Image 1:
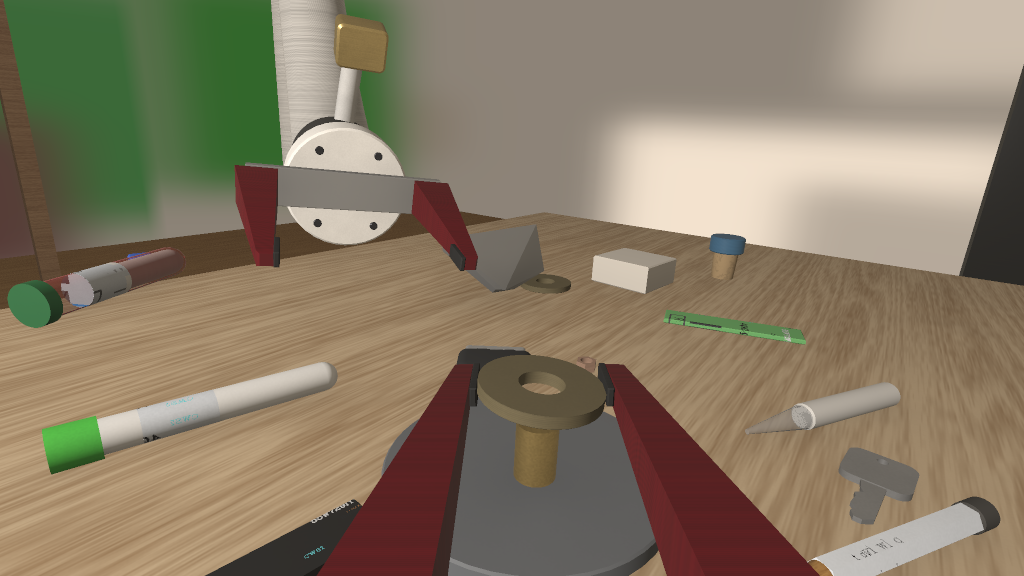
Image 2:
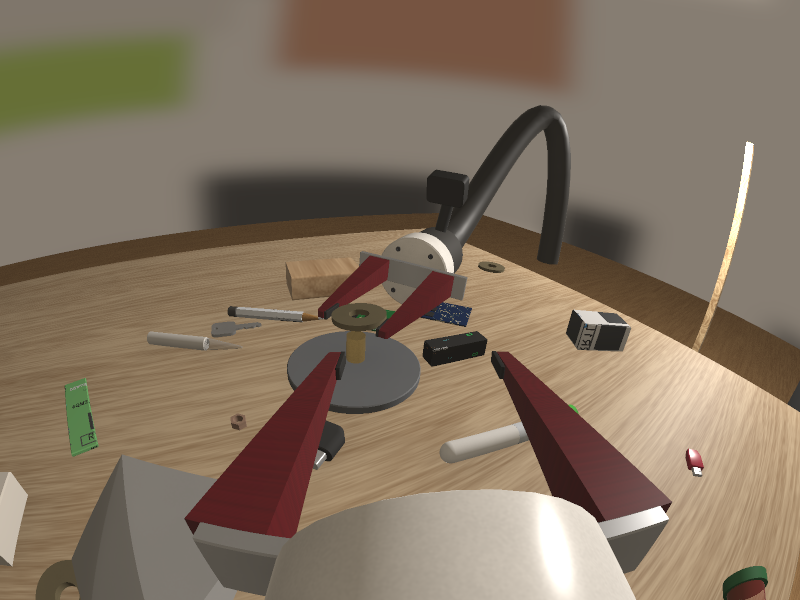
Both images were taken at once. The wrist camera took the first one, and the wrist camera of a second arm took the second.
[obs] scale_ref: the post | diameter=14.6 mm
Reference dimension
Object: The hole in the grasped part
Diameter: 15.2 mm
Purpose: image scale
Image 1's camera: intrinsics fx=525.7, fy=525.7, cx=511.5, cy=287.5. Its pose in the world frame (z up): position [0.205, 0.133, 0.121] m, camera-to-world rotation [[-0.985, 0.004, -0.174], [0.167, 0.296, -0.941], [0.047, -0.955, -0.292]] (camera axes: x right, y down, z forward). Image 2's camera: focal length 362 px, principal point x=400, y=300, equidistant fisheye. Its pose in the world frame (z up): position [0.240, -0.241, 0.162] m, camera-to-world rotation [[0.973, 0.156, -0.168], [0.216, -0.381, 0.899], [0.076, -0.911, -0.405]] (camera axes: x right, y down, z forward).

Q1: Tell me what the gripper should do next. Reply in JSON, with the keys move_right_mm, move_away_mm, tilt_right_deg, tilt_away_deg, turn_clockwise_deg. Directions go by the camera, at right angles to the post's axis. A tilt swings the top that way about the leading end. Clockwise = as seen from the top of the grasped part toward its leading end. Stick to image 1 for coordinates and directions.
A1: {"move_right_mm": -0.1, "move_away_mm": 4.0, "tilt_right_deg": -4, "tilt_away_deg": 0, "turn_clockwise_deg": 0}
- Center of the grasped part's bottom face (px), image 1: x=540, y=394
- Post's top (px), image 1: x=538, y=421
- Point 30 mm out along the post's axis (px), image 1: x=544, y=338
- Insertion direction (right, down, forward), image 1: [-0.05, 0.96, 0.29]
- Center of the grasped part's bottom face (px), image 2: x=359, y=318
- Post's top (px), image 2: x=356, y=335
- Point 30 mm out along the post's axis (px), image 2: x=356, y=298
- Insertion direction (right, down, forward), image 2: [-0.08, 0.91, 0.40]
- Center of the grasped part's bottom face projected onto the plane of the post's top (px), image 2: x=358, y=333
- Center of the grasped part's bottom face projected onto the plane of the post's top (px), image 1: x=537, y=427
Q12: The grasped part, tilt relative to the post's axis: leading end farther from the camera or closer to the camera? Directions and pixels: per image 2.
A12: Closer
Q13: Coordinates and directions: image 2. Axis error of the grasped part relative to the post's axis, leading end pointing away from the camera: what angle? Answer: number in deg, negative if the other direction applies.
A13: -2.0
